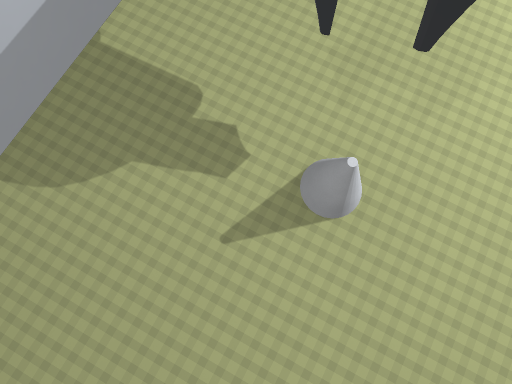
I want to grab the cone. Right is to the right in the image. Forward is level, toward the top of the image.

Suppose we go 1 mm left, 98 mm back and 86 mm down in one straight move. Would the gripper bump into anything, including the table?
Yes
